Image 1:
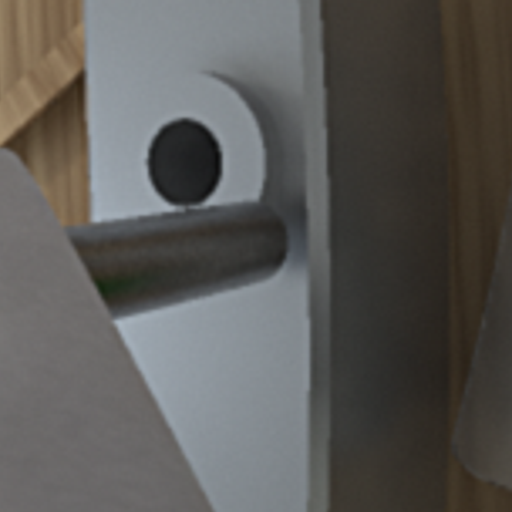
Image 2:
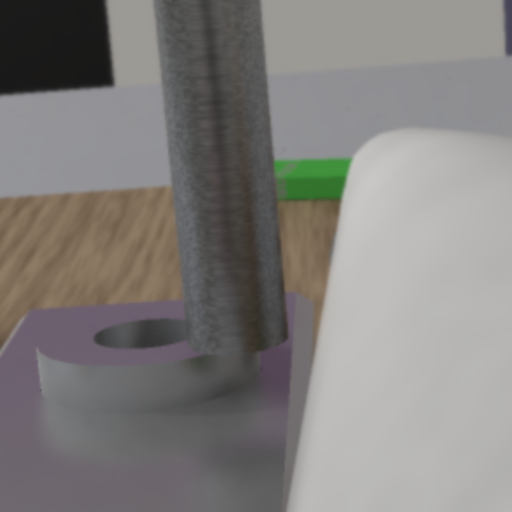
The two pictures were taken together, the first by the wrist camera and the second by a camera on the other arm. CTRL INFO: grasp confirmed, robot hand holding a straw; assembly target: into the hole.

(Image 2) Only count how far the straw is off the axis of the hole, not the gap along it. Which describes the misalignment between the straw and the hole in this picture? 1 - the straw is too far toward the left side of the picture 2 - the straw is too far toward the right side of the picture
2
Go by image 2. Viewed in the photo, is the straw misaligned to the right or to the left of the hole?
Right
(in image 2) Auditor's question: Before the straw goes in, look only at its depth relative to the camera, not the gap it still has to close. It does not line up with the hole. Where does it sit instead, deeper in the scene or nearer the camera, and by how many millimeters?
Nearer the camera, 10.8 mm
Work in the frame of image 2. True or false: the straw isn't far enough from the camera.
True
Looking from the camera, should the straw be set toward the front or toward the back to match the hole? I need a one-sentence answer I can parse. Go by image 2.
It should be set toward the back.
